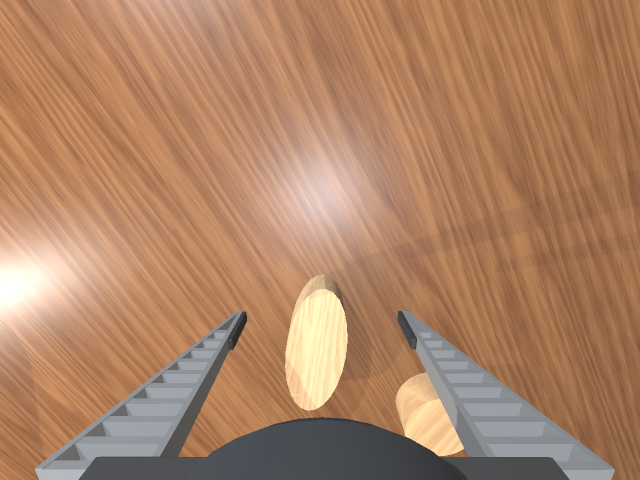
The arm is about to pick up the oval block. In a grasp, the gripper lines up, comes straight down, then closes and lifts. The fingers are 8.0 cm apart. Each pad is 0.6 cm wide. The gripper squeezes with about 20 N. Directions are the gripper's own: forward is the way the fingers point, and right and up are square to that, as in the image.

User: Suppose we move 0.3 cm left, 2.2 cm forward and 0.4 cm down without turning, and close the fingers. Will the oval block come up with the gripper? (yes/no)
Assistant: yes
